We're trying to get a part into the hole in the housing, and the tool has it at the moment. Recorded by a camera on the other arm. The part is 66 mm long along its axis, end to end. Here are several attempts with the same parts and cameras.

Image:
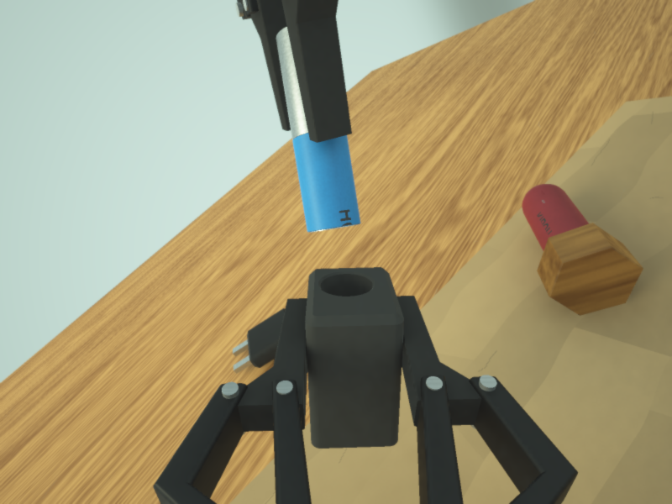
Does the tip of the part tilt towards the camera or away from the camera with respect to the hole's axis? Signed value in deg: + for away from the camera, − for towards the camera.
-19
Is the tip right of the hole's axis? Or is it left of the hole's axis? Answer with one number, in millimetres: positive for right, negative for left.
-4
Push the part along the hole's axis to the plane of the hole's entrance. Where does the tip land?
(335, 285)

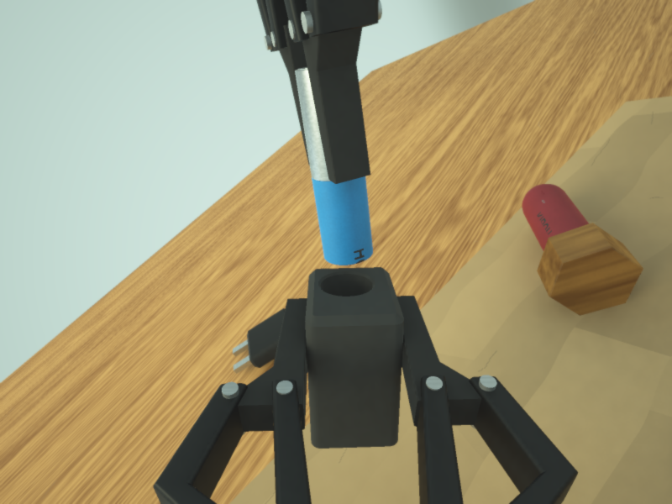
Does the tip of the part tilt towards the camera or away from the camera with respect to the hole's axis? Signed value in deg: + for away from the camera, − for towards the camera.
4
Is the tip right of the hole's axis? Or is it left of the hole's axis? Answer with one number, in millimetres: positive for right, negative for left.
1
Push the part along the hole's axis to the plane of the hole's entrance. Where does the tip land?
(348, 273)

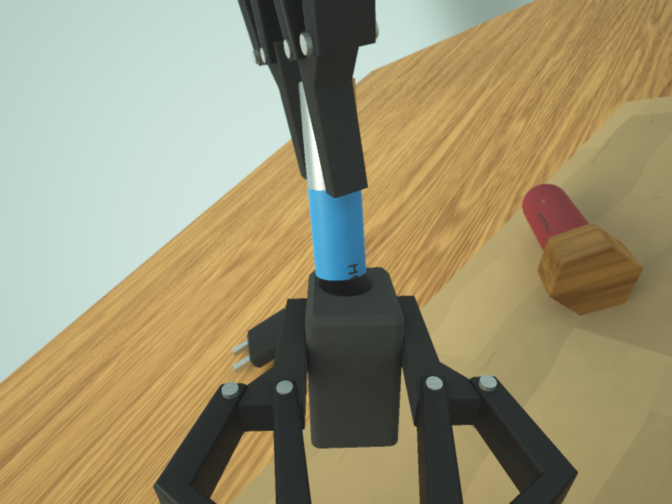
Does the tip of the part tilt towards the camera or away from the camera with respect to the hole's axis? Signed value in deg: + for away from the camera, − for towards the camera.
-6
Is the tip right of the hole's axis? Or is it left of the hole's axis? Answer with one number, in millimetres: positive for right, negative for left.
-2
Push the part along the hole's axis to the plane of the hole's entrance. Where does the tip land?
(341, 281)
